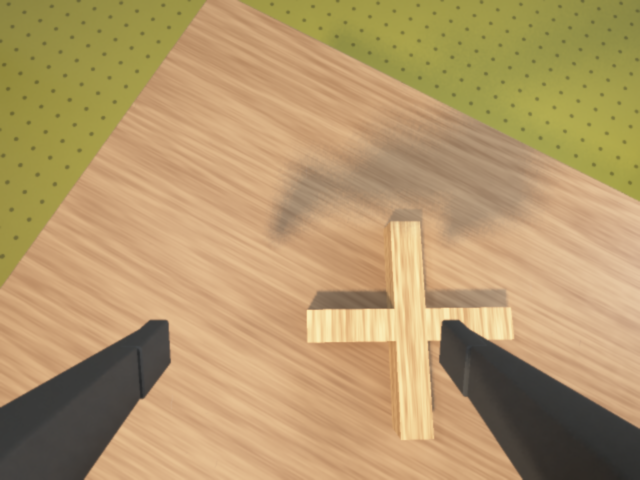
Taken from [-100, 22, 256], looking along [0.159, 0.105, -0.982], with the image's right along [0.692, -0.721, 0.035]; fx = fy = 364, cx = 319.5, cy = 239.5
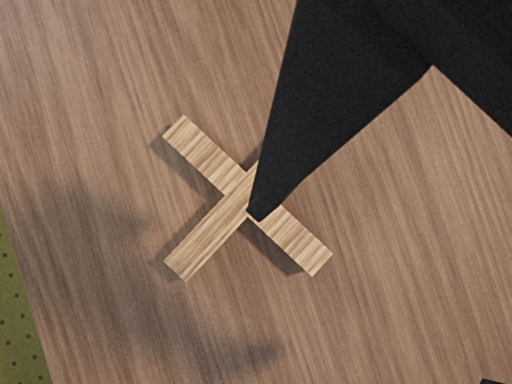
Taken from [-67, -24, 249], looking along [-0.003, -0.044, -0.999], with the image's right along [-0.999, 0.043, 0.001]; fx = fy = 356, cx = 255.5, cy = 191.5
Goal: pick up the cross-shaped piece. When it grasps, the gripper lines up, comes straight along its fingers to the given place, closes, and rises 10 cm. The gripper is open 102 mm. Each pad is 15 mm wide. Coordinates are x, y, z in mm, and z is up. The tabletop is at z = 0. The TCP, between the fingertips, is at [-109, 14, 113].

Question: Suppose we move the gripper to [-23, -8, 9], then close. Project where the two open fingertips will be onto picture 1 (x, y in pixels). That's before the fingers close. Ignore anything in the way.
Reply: [341, 257] and [487, 258]

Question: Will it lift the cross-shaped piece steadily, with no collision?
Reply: Yes

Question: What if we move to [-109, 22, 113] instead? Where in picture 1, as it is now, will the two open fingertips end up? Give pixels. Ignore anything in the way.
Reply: [154, 325] and [422, 325]

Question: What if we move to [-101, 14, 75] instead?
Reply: [213, 321] and [422, 321]

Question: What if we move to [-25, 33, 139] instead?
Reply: [288, 126] and [575, 131]

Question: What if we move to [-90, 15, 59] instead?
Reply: [233, 303] and [424, 303]

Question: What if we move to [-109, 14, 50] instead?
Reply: [212, 331] and [398, 331]

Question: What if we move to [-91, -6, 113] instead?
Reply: [242, 341] and [508, 341]

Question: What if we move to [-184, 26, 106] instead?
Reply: [0, 467] and [279, 464]

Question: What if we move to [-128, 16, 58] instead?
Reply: [177, 356] and [374, 356]
